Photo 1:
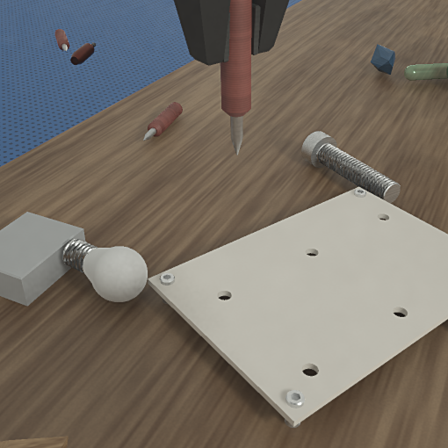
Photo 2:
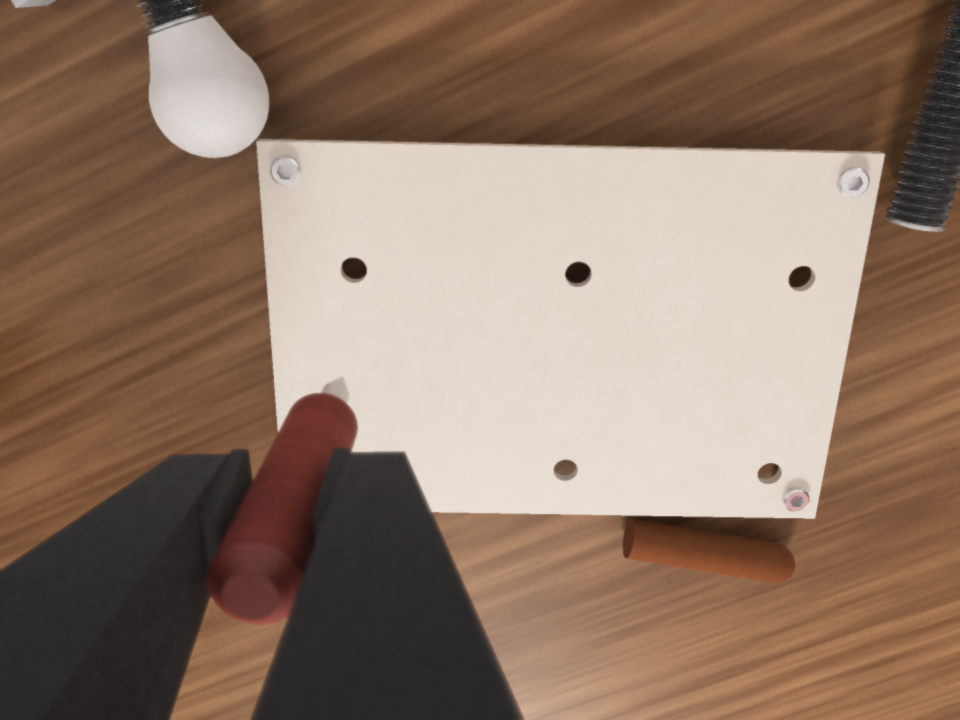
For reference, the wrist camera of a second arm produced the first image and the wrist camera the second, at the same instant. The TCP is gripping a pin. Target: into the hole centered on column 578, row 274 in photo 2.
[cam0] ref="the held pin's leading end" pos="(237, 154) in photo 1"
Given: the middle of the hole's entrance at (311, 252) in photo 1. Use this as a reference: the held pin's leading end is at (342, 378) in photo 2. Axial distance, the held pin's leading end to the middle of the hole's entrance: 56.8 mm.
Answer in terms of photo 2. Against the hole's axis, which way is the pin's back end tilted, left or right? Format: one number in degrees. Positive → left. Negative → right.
+1.3
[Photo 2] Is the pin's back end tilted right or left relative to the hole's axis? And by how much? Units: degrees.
1.3° left
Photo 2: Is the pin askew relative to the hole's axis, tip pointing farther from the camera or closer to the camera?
Farther
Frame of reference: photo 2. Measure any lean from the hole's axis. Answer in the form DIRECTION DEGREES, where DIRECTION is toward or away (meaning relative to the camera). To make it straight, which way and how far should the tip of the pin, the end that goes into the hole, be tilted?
toward 1.7
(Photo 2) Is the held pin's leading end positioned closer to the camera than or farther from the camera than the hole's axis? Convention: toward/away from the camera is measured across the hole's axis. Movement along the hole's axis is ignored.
Closer
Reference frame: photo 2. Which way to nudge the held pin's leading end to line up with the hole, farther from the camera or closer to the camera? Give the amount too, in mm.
2 mm farther
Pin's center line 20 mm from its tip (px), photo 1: (236, 95)
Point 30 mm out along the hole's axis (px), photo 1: (319, 190)
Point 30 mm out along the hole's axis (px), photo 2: (595, 326)
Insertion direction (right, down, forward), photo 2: [0.00, -0.39, 0.92]
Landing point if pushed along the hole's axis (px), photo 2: (379, 264)
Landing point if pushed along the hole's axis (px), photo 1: (233, 287)
